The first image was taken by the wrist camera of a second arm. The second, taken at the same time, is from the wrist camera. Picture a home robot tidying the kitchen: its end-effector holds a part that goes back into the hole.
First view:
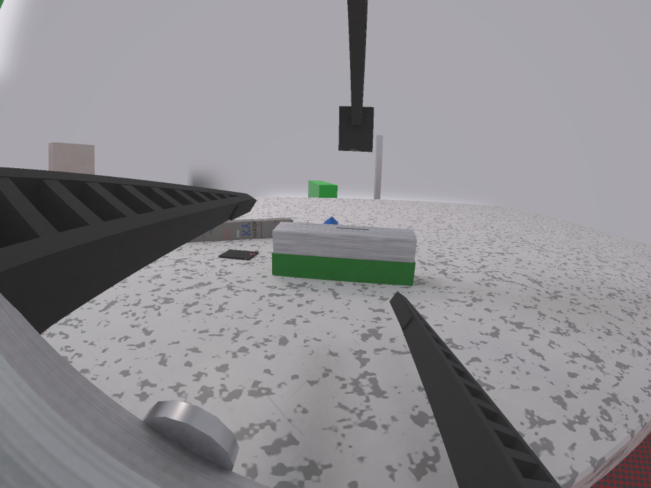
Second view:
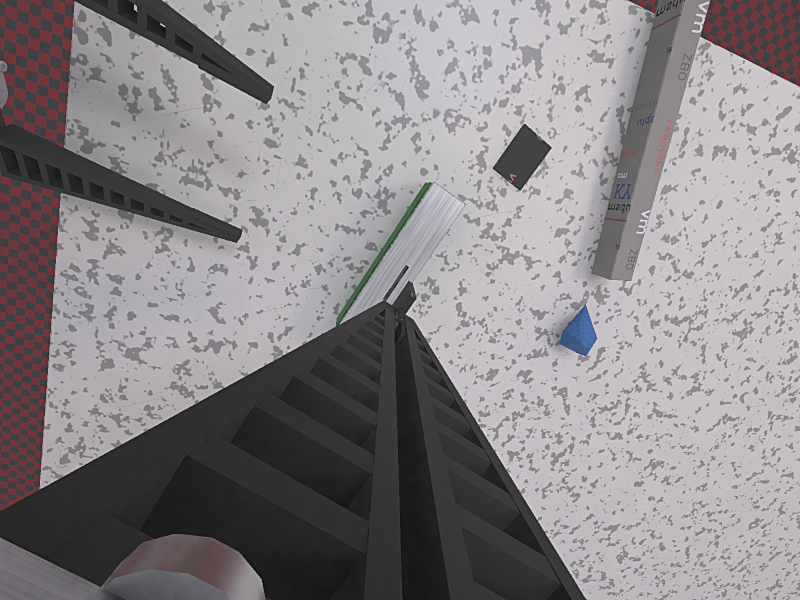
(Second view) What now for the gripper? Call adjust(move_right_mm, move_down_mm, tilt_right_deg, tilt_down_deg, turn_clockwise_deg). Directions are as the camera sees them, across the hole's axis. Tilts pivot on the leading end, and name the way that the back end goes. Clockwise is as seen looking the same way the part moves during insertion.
adjust(0.0, 0.0, 0, 0, 0)
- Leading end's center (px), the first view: (355,151)
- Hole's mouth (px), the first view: (352,228)
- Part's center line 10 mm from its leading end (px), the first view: (355,137)
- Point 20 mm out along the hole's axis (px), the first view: (353,202)
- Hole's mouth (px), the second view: (395,283)
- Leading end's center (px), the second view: (394,304)
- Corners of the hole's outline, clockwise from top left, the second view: (405,264), (409,267), (386,301), (382,299)
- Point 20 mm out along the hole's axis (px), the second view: (395,289)
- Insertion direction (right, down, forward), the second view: [0.01, -0.22, 0.98]
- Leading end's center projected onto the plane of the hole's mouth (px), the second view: (395,283)
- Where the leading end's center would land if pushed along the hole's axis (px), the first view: (352,228)
